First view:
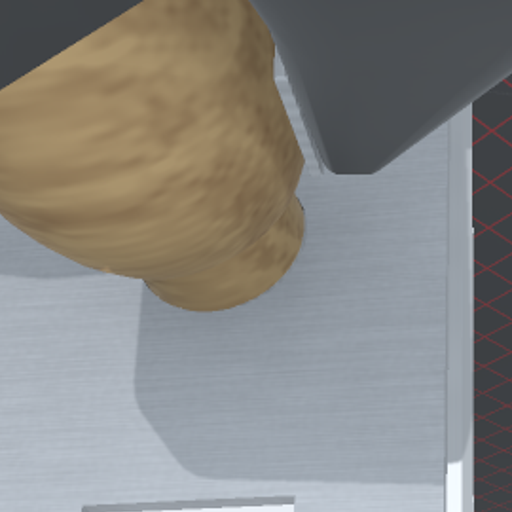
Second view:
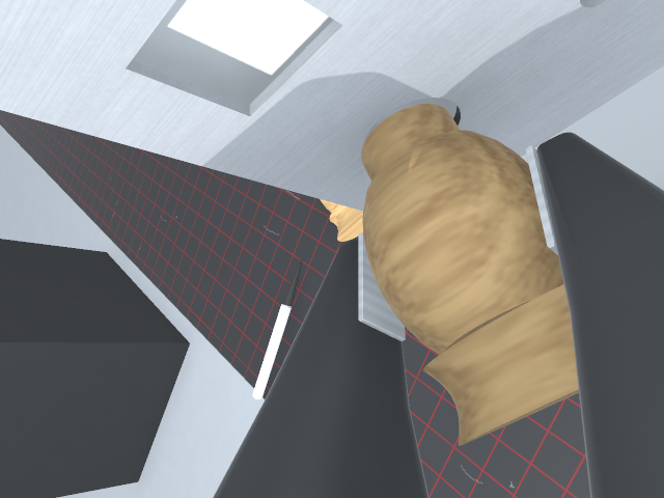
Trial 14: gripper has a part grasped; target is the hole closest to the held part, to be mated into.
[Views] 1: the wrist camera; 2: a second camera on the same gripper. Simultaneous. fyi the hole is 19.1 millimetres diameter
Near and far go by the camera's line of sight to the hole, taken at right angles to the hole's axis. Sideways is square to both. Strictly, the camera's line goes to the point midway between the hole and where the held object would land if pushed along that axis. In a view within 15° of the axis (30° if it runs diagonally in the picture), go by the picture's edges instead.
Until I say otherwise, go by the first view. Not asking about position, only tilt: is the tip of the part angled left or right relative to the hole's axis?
right
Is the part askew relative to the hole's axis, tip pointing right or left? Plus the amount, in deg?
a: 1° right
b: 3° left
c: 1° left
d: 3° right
d
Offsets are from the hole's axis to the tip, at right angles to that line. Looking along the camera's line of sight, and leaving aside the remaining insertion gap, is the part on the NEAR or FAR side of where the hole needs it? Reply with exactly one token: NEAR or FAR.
NEAR
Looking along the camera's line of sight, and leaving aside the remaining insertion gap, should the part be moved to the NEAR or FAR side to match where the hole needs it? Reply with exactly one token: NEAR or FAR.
FAR
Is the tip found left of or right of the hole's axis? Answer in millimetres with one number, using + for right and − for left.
0
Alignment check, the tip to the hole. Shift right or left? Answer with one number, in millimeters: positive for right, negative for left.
0
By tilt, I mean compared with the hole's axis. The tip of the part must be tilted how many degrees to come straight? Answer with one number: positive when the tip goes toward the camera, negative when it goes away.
-6°
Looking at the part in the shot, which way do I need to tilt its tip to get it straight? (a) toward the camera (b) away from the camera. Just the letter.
b
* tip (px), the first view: [225, 246]
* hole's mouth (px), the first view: [221, 239]
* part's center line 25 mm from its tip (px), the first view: [109, 56]
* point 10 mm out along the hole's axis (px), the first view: [189, 176]
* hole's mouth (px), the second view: [412, 132]
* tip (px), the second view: [404, 137]
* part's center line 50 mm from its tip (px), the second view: [544, 387]
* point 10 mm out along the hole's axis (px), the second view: [430, 176]
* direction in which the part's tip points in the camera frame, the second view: [-0.37, -0.84, 0.40]
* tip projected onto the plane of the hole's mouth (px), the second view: [402, 133]
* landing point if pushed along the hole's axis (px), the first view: [229, 252]
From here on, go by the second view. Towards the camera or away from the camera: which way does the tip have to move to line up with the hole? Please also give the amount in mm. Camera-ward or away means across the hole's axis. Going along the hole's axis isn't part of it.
away, 1 mm
